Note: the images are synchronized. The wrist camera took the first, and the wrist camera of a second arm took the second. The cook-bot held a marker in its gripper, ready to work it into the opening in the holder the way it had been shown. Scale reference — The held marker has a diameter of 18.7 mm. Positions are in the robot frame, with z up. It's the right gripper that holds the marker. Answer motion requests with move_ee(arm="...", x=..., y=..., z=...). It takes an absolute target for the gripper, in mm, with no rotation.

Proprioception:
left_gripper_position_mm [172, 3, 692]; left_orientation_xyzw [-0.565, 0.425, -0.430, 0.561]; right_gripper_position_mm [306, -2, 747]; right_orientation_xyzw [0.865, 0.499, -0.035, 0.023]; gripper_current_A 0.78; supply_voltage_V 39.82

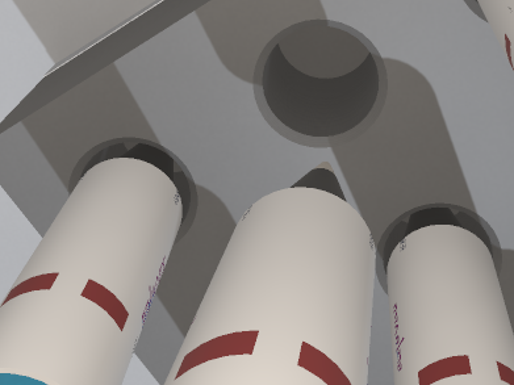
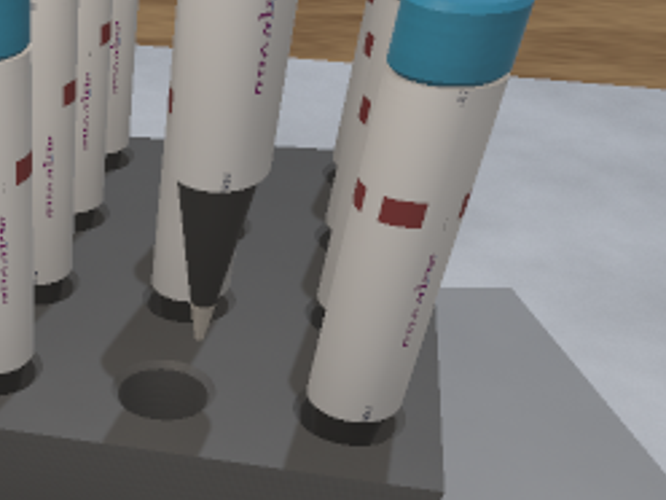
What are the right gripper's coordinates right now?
[306, -2, 747]
